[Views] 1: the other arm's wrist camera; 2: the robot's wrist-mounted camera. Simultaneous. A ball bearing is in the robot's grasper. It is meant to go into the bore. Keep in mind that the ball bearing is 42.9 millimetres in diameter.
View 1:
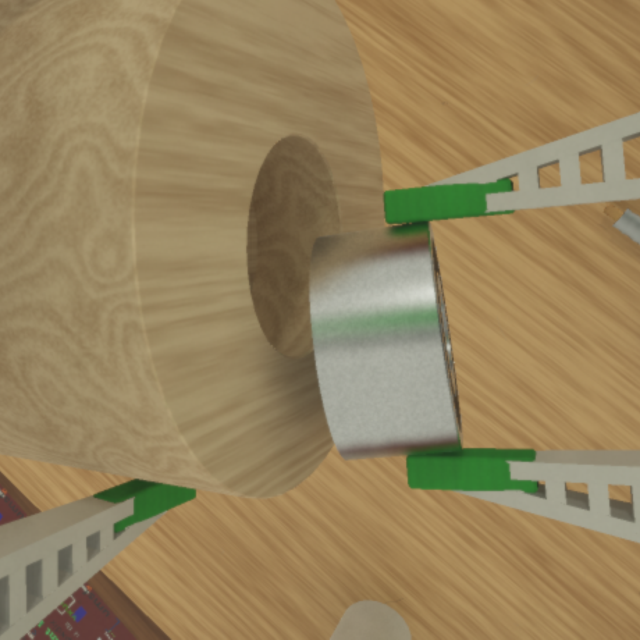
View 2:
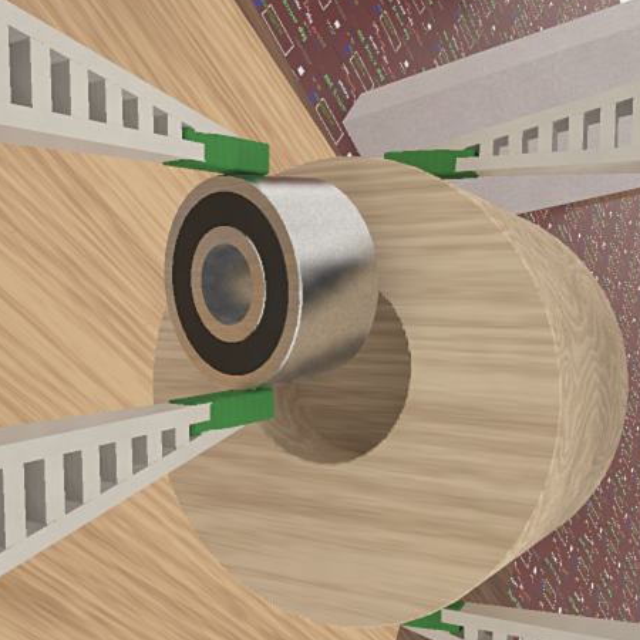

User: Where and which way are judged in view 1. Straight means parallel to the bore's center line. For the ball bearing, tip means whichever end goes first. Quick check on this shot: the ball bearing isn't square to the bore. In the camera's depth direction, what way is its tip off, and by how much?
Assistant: Toward the camera, 13°

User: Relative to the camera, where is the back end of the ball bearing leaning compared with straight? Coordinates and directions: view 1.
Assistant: Away from the camera

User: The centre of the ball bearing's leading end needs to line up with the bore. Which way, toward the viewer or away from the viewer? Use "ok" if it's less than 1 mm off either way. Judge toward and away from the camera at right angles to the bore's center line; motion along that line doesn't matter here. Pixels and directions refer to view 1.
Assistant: Toward

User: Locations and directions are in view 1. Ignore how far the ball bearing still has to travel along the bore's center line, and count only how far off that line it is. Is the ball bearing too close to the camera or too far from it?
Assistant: Too far

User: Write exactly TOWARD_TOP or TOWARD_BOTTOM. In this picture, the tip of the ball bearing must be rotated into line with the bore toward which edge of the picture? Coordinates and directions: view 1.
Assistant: TOWARD_TOP

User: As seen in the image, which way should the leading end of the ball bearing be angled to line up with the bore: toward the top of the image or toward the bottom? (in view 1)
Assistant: top
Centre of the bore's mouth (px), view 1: x=301, y=246
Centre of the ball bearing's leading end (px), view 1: x=335, y=346
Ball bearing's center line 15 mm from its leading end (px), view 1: x=413, y=337
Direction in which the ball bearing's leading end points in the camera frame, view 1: [-0.96, 0.15, 0.24]
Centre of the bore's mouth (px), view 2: x=321, y=366
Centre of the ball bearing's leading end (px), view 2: x=303, y=277
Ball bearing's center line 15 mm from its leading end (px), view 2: x=250, y=282
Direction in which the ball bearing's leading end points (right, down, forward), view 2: [0.67, -0.11, 0.73]
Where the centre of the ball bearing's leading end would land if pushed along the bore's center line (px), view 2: x=320, y=279
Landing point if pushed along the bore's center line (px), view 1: x=304, y=343
